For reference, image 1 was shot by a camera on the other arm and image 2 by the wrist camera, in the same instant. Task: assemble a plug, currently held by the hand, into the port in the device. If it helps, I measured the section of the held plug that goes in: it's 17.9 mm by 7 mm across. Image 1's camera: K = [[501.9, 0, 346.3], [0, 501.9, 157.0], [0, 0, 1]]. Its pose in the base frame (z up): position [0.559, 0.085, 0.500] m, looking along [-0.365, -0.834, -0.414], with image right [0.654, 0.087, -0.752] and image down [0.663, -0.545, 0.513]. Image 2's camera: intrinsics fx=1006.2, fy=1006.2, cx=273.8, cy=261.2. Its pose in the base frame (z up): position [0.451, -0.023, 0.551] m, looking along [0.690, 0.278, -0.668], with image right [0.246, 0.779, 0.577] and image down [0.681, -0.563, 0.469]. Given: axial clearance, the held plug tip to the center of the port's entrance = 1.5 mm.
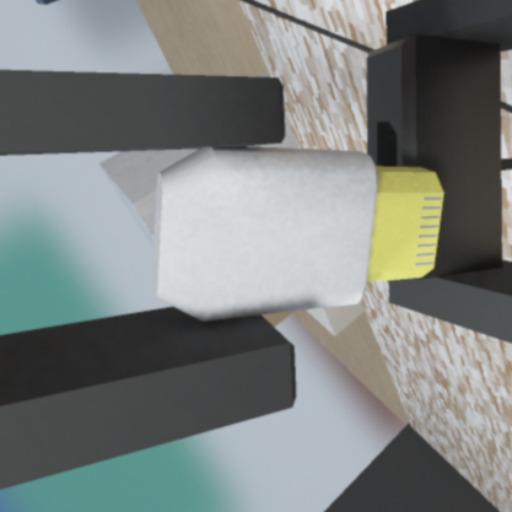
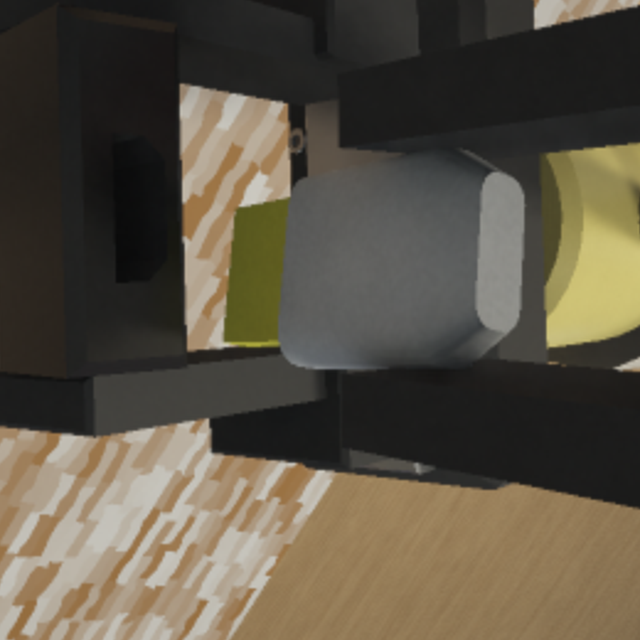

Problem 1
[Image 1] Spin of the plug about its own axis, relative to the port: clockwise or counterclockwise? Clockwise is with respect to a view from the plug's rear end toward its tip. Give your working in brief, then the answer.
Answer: Across its tip, its midline runs from [420, 275] to [434, 171]
Matched to the port, that would run from [426, 278] to [428, 170]
So it's rolled about 10° clockwise
So: Clockwise
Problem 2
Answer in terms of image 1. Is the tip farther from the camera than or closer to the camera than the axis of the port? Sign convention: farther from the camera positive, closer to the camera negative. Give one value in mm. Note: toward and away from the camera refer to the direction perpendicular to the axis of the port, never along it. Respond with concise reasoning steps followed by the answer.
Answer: Image 1: tip at [427, 224], port at [386, 167]
Image 2: tip at [249, 279], port at [140, 208]
Let g be the gap along the axis, d the offset away from image 1's camera, and s the offset downward in image 1
s ≈ 10.5 mm
In image 1 it looks -6.5 mm out along the axis: 0.86 g + 0.51 d - 0.03 s = -6.5
In image 2 it looks 12.6 mm out along the axis: 0.52 g - 0.85 d - 0.06 s = 12.6
Solving: g = 1.5 mm, d = -14.6 mm
So: -14.6
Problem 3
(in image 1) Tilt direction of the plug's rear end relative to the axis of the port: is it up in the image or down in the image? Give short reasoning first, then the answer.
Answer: Tip at [427, 224]
30 mm back along its center line: [251, 230]
If it were straight, that would be at [250, 238]
The difference has a component of 8.1 px up in the image
At about 7.18 px/mm, that's 8.1 / 7.18 = 1.1 mm
Its rear end leans asin(1.1 / 30) = 2° that way, so its tip points down in the image
So: Up
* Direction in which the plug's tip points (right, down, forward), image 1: [0.90, 0.03, 0.44]
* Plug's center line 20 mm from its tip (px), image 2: [350, 268]
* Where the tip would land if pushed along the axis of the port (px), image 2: [242, 279]
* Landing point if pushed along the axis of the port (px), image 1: [434, 223]
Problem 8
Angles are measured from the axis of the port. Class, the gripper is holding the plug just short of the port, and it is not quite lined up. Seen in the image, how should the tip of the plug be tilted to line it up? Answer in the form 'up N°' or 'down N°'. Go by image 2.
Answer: up 2°
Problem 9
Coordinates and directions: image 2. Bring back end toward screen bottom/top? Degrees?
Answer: Toward screen bottom, 2°
